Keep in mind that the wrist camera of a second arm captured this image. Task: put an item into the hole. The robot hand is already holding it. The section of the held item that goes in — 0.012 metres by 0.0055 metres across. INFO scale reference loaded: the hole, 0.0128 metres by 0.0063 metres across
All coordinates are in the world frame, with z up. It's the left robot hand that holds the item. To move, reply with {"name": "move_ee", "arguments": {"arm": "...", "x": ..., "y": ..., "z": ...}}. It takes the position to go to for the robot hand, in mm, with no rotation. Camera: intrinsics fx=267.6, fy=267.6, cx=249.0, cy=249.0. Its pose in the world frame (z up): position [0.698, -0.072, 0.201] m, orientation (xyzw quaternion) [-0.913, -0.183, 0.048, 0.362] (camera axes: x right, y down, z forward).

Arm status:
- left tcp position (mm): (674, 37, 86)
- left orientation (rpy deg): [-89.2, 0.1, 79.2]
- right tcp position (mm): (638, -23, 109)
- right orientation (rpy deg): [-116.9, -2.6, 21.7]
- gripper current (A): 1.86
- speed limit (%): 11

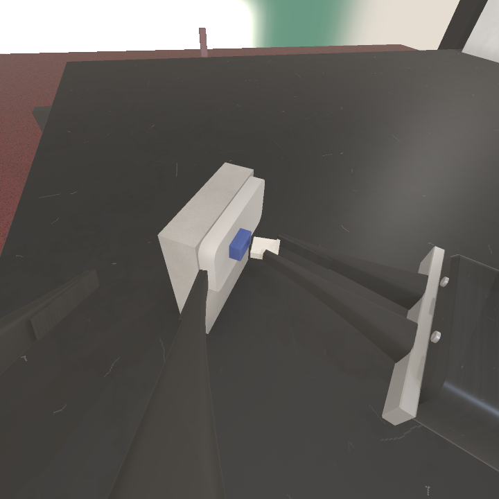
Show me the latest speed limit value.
11%

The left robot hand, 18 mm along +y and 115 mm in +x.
{"name": "move_ee", "arguments": {"arm": "left", "x": 789, "y": 55, "z": 86}}
